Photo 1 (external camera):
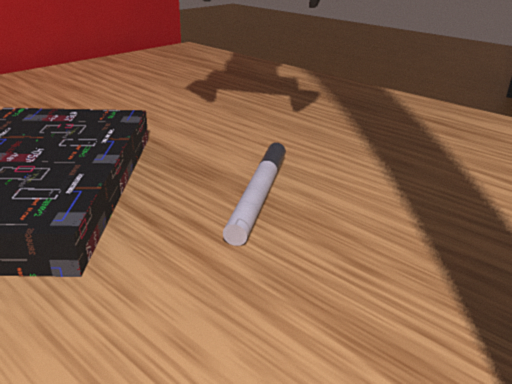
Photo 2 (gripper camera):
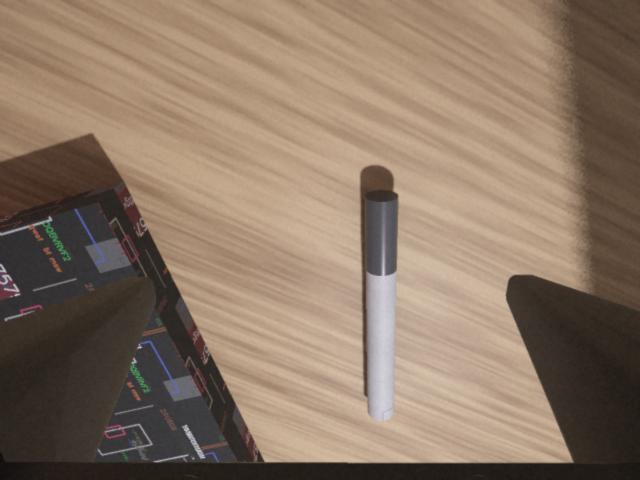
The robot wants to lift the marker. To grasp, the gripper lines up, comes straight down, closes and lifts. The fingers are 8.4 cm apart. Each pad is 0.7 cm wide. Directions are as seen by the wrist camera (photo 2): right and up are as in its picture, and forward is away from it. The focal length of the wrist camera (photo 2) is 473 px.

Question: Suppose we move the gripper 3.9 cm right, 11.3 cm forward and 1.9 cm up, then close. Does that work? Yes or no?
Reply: No
